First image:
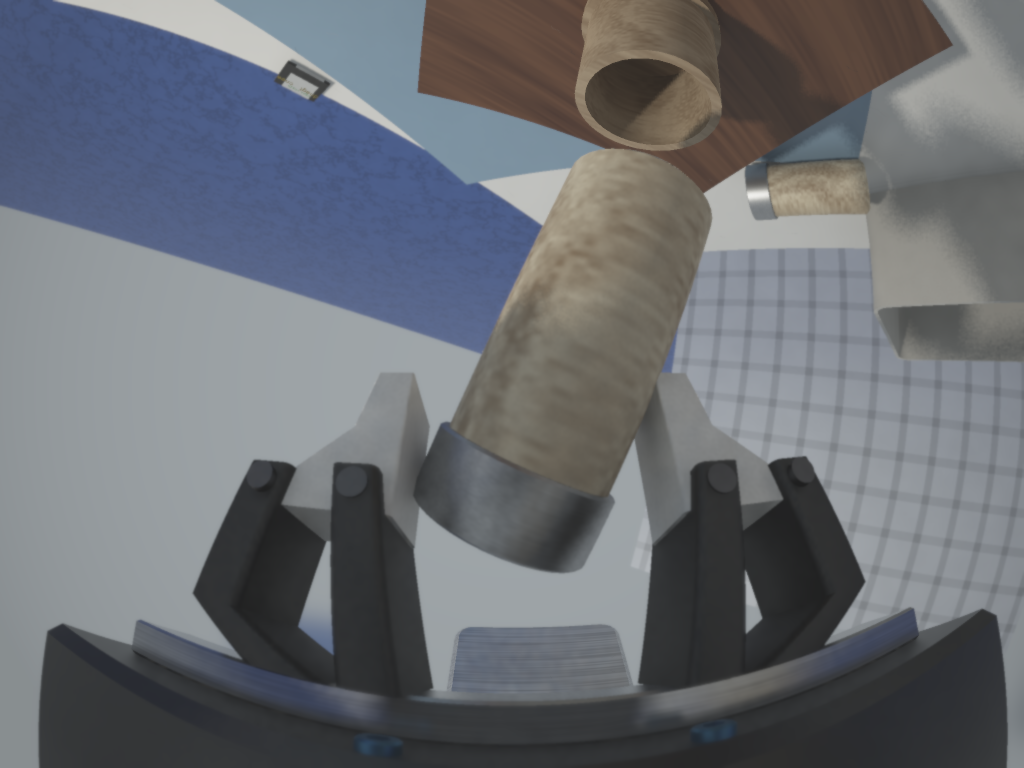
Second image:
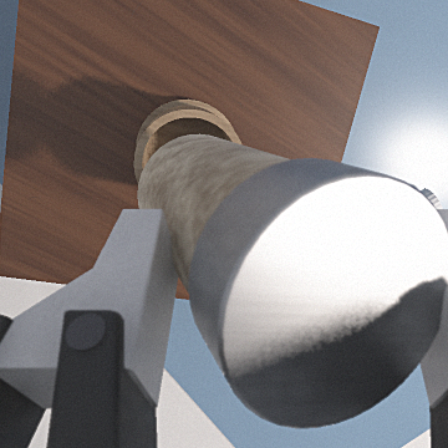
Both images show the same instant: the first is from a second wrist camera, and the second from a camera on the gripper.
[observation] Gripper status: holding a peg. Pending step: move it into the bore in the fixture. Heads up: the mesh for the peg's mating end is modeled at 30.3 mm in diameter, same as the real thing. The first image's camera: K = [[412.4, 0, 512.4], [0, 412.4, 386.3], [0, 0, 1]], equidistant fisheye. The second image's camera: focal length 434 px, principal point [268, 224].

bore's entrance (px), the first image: [648, 105]
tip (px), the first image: [642, 194]
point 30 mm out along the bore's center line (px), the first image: [639, 204]
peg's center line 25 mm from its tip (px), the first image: [600, 297]
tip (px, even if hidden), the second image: [196, 192]
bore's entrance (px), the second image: [191, 166]
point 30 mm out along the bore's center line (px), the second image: [195, 186]
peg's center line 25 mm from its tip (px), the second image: [227, 216]
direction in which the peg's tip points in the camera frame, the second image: [-0.41, -0.27, 0.87]
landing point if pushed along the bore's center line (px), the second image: [192, 172]
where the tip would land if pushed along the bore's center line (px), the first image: [649, 100]
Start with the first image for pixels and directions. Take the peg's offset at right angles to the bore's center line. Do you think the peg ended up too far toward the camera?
Yes
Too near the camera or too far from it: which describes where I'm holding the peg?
Too near the camera.
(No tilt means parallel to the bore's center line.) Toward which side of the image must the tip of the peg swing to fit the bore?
Left
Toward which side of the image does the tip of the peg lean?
Right
